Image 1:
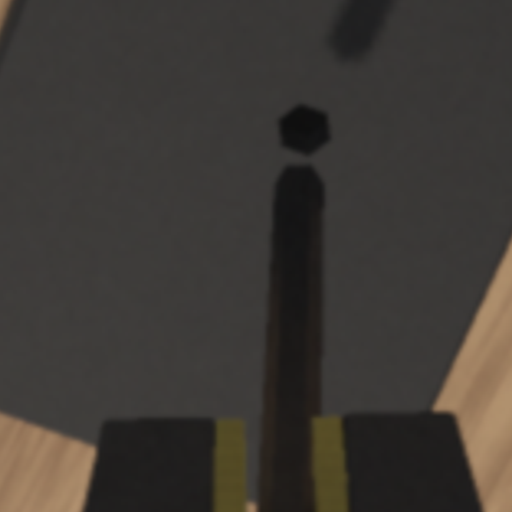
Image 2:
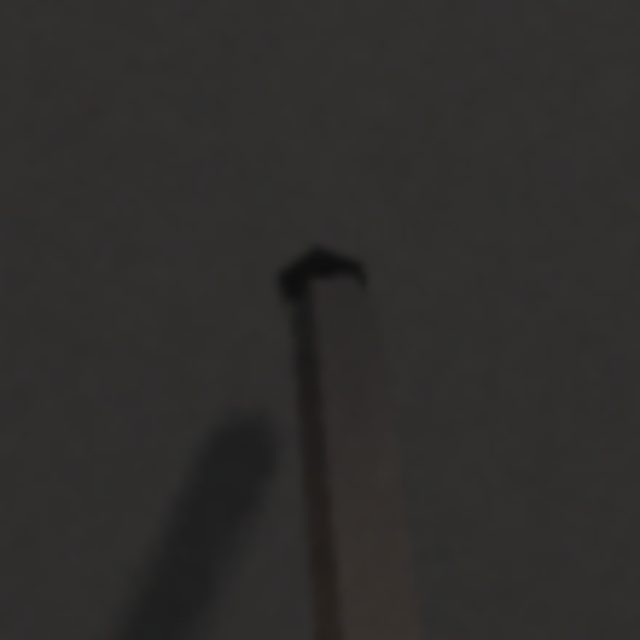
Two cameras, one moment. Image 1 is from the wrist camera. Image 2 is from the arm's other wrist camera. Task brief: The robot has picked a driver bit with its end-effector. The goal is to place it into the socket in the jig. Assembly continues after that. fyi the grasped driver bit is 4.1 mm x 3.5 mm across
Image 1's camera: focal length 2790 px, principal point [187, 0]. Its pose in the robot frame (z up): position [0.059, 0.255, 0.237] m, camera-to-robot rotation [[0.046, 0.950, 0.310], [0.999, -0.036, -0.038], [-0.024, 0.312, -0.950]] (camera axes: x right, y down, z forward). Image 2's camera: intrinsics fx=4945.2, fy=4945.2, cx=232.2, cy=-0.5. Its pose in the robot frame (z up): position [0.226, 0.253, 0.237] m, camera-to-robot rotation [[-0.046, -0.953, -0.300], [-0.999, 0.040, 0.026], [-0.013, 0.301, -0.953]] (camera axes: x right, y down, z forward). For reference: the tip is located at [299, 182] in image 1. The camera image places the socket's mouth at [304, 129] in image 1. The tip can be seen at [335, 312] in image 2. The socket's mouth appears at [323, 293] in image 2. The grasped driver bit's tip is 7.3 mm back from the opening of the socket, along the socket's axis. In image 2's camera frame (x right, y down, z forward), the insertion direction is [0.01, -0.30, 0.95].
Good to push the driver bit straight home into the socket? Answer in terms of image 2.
No. Twist the driver bit 23° clockwise, as seen from its rear end. Move the driver bit 0.5 mm left and 1.8 mm to the far side. Then push it straight in.
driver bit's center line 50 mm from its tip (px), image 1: [289, 489]
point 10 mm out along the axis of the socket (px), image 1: [306, 174]
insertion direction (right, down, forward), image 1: [0.02, -0.31, 0.95]
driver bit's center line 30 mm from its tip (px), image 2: [359, 566]
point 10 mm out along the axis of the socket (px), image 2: [324, 371]
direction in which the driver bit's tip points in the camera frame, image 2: [-0.01, -0.28, 0.96]
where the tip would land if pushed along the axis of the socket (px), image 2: [334, 256]
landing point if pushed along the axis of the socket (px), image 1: [298, 150]
